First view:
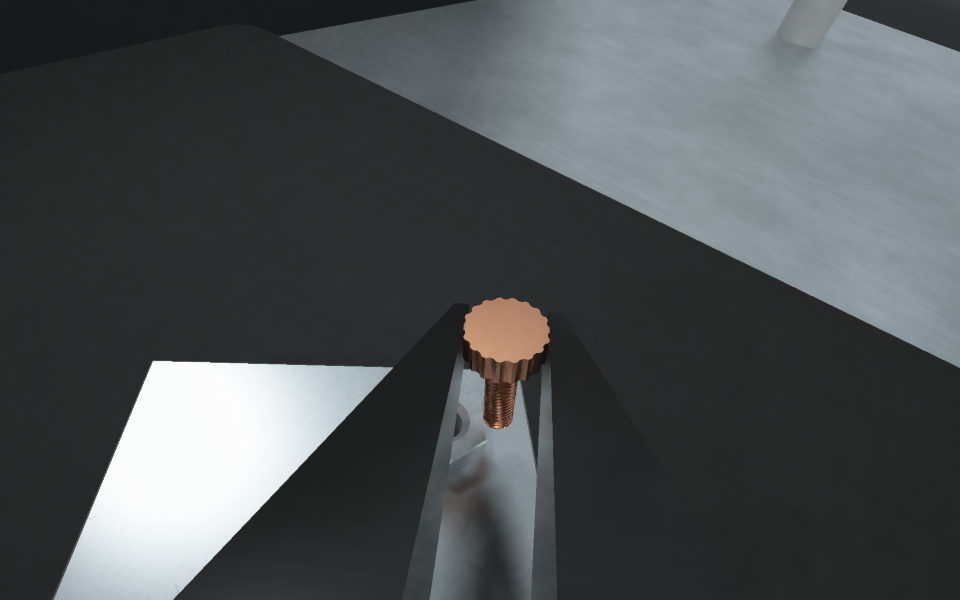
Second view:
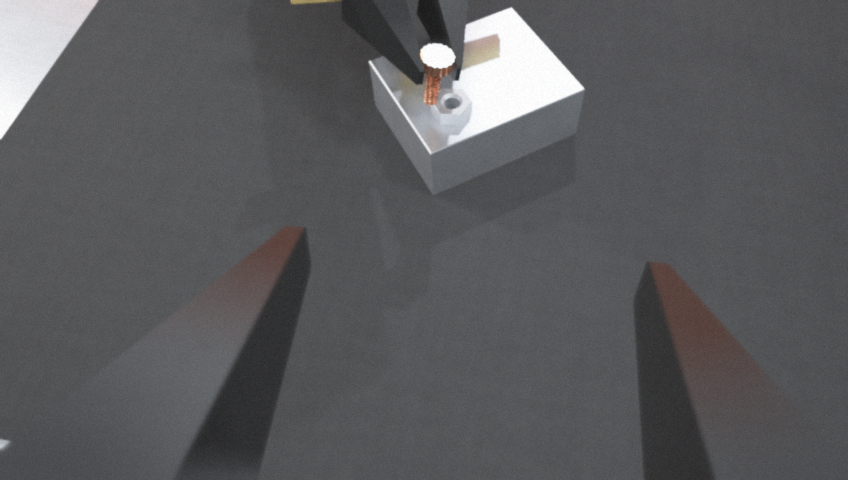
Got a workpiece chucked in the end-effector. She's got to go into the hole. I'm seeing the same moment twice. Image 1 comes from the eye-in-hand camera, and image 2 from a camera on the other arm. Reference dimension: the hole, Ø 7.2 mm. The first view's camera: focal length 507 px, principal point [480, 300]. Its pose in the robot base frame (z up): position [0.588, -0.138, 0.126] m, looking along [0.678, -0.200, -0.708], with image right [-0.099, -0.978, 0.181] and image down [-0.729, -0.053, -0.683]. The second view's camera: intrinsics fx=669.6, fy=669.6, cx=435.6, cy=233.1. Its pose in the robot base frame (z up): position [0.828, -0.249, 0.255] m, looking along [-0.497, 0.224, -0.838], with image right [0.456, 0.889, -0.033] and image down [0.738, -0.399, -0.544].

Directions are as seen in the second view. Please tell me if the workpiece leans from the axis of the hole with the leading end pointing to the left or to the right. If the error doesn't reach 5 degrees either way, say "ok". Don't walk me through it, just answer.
left
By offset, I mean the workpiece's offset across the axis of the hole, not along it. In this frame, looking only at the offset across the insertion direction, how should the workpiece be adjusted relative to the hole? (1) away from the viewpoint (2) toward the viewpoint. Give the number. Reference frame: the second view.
1
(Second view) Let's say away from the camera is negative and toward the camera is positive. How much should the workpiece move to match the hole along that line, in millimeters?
-2.9 mm
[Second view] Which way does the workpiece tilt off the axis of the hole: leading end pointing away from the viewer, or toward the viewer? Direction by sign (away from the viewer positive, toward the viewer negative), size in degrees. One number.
-1
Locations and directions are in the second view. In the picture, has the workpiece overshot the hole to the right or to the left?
It has overshot to the left.
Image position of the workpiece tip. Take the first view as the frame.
[497, 417]
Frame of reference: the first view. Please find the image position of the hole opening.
[445, 419]
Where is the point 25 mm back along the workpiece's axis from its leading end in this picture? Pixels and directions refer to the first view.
[506, 331]
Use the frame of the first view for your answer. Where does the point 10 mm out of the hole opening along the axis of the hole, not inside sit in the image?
[452, 391]
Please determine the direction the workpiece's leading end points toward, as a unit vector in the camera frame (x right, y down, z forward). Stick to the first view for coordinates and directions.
[-0.03, 0.72, 0.69]
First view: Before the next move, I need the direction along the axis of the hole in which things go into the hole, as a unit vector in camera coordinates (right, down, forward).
[-0.18, 0.68, 0.71]
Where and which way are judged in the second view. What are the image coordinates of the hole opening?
[451, 101]
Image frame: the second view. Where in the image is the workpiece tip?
[430, 101]
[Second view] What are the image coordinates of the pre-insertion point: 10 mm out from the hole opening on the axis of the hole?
[451, 84]
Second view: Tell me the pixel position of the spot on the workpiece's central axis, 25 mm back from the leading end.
[437, 56]
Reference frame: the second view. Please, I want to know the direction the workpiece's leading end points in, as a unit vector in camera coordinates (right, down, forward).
[-0.12, 0.56, 0.82]
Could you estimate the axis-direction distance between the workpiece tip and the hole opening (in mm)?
3.6 mm
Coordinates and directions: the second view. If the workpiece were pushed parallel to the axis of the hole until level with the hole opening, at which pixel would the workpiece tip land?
[430, 106]
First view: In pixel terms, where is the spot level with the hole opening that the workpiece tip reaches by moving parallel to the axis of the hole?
[494, 426]
